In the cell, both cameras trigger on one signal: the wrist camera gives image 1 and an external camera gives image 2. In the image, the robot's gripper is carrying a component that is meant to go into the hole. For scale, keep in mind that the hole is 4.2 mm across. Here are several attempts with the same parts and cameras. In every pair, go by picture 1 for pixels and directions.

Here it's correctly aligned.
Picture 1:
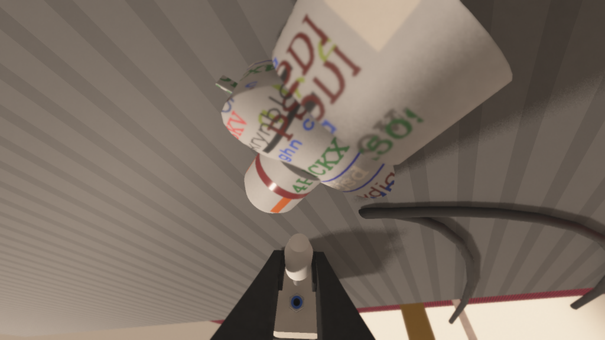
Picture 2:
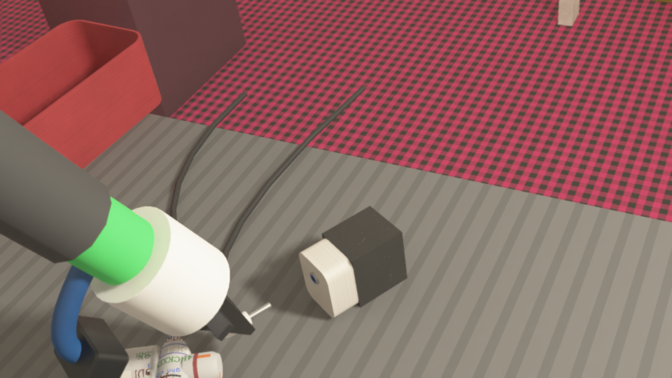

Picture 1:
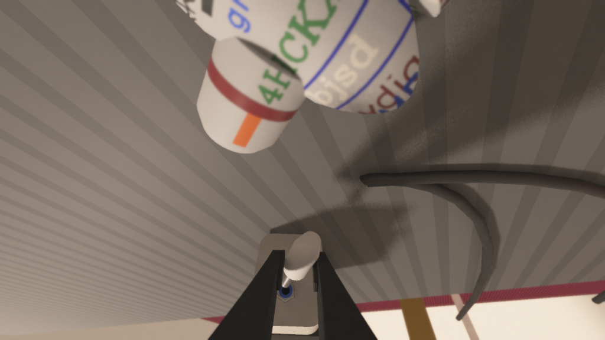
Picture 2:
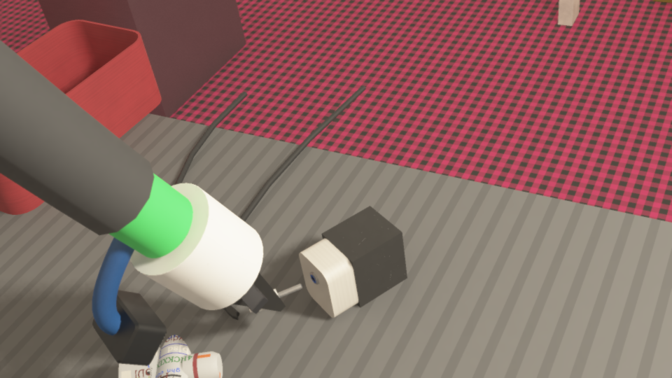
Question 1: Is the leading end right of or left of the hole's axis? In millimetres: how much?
0 mm
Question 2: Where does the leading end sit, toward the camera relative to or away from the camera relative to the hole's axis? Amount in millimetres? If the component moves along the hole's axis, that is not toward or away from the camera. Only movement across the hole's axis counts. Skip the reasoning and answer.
0 mm
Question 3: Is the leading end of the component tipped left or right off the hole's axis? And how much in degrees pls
Left, 16°
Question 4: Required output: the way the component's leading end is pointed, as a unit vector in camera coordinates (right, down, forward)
[-0.29, 0.73, 0.62]

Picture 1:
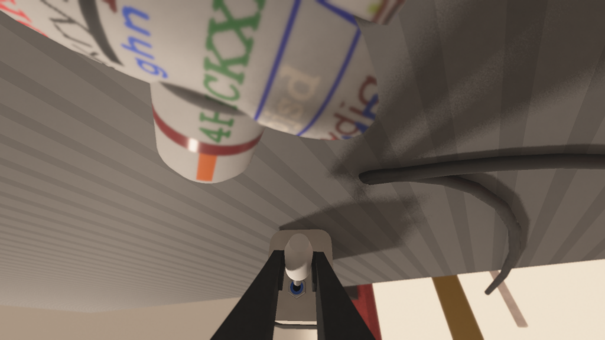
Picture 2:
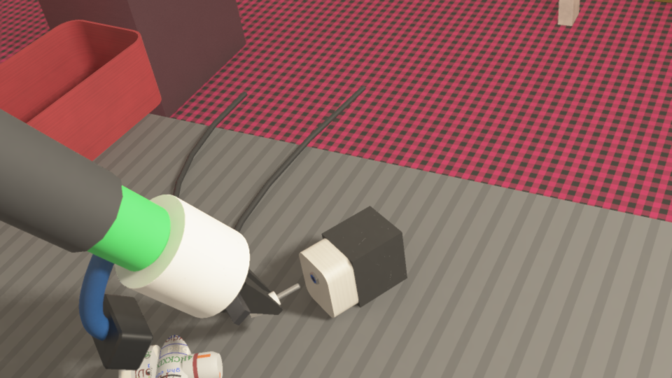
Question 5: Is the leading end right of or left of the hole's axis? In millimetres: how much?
Right, 2 mm
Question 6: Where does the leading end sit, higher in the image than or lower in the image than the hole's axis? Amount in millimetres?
0 mm
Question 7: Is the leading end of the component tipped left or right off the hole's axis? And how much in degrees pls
Left, 8°
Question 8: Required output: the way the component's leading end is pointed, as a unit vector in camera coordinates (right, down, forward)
[-0.03, 0.72, 0.69]

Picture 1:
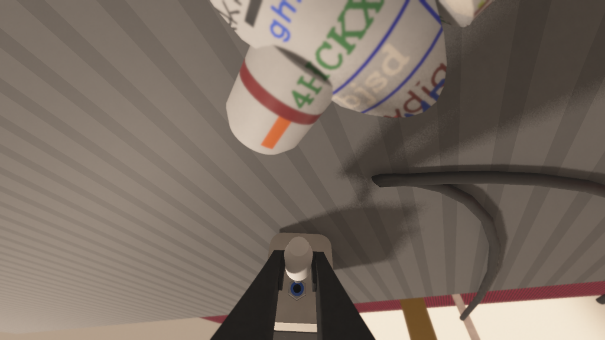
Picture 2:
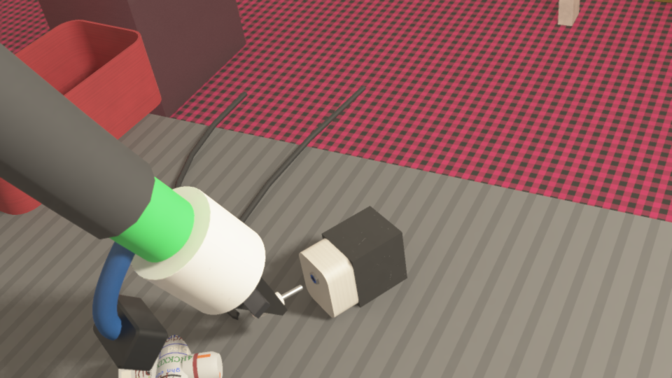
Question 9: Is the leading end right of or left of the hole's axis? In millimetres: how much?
0 mm
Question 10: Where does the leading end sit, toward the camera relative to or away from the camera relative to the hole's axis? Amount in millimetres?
Away, 1 mm
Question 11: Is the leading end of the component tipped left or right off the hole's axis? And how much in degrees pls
0°
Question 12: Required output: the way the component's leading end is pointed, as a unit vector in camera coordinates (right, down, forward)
[-0.02, 0.68, 0.74]

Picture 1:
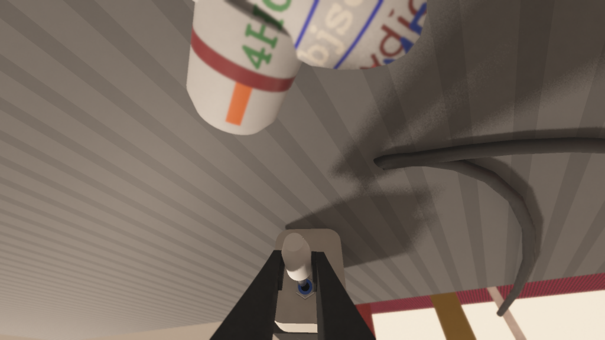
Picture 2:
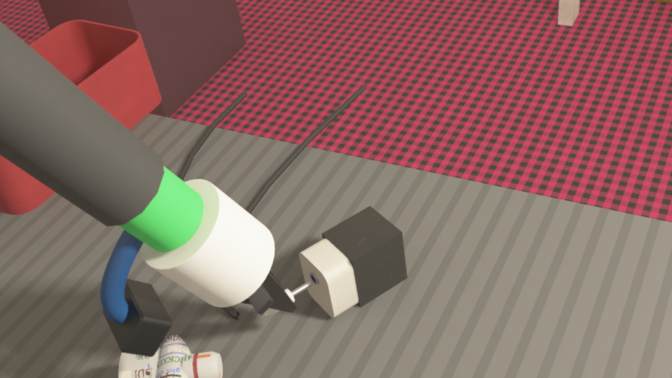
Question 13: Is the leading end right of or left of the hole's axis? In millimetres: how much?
Left, 1 mm
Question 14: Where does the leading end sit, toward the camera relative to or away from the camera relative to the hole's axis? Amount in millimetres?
Away, 1 mm
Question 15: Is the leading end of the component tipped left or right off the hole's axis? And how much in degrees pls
0°
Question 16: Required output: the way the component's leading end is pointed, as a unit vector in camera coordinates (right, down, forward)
[0.08, 0.73, 0.68]
